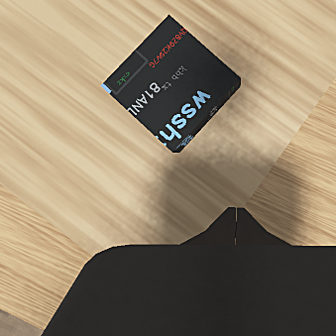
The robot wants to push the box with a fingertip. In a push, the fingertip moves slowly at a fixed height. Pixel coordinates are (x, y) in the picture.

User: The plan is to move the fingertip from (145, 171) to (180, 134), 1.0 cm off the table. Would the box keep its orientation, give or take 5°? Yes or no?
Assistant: No
